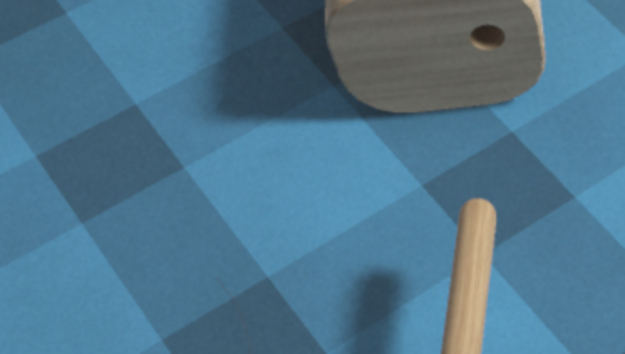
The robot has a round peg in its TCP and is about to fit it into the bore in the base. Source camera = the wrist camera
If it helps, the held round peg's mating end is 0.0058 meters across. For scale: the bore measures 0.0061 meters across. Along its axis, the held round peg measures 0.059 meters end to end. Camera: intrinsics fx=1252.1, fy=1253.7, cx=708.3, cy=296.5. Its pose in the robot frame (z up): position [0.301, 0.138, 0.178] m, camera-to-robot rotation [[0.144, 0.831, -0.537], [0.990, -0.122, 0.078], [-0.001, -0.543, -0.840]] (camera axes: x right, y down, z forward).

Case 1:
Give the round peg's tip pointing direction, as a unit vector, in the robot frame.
[-0.99, 0.14, 0.00]
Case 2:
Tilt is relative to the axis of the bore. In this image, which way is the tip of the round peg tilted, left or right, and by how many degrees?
Right, 8 degrees
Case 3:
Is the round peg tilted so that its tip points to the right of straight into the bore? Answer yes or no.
yes
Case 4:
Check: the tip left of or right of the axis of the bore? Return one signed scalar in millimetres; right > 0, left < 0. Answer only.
-3.0
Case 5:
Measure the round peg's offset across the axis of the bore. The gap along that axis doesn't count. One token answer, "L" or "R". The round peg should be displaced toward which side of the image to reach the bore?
R
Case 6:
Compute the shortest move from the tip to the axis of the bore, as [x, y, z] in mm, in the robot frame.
[0.0, 3.0, -0.1]
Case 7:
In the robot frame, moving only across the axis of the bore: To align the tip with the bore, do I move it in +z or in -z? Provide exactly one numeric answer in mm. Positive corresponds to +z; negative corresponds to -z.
-0.1
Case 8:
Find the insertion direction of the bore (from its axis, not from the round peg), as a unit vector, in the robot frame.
[-1.00, 0.00, 0.00]
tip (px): (479, 202)
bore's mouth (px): (487, 37)
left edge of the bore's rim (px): (469, 37)
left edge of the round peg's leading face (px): (471, 201)
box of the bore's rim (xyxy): [469, 24, 505, 49]
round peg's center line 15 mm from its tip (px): (469, 281)
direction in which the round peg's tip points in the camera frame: [0.00, -0.84, 0.54]
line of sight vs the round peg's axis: 54 degrees
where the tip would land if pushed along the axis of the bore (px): (470, 38)
